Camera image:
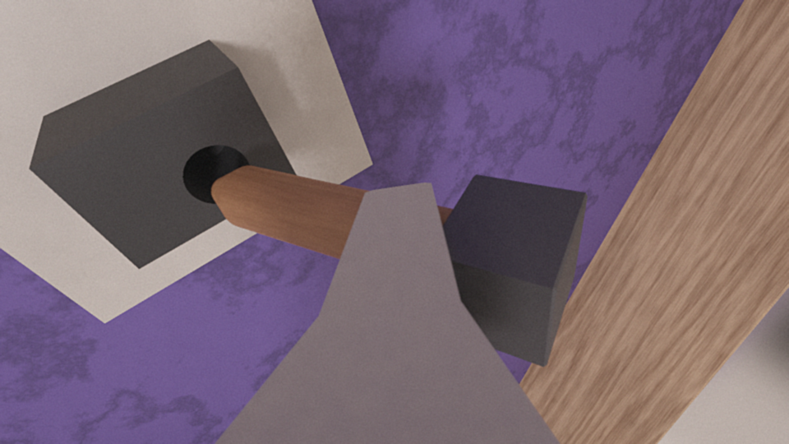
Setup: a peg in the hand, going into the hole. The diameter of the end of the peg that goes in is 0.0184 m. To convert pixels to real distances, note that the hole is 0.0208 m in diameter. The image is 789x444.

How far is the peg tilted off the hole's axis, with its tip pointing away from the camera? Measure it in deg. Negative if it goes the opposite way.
1

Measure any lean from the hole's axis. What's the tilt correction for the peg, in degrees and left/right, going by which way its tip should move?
29° right

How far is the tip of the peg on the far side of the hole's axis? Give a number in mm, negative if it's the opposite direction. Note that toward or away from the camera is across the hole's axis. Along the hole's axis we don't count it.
0

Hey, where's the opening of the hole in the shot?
(218, 175)

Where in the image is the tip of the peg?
(222, 190)

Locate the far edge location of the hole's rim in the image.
(230, 200)

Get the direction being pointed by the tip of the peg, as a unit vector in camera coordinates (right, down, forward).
[-0.86, -0.21, 0.47]

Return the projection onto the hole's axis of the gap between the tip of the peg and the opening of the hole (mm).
10 mm

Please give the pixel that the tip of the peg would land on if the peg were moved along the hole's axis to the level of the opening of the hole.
(215, 176)

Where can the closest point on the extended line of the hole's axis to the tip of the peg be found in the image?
(225, 188)
